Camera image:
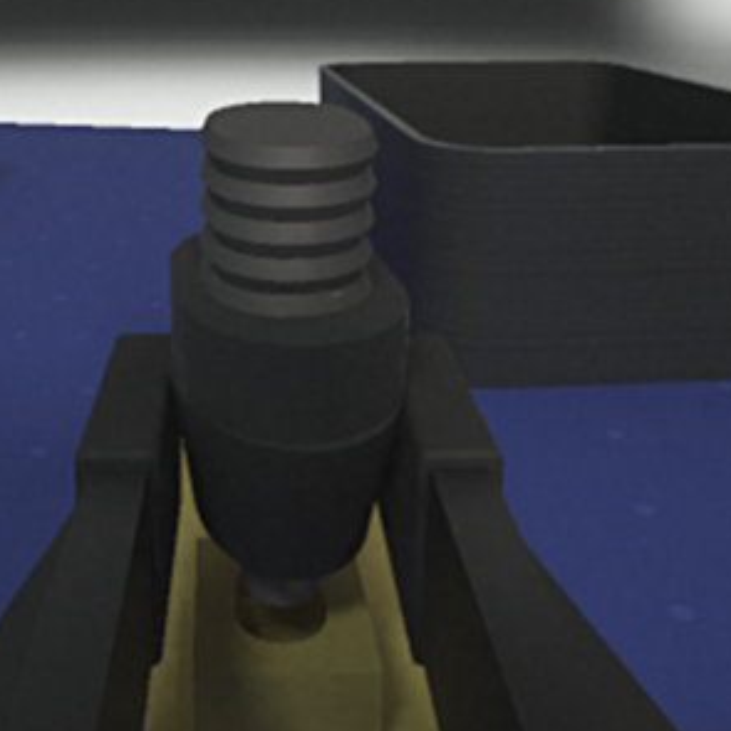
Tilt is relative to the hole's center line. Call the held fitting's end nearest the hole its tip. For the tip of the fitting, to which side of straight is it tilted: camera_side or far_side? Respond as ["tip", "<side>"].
["tip", "far_side"]
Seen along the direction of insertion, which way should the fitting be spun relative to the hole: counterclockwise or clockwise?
It should be spun clockwise.
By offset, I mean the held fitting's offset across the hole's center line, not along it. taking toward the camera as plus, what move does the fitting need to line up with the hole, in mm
+2.5 mm
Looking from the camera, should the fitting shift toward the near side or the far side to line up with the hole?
Near side
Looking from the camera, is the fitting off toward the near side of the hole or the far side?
Far side
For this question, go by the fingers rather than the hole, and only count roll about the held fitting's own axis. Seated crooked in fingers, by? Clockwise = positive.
-12°
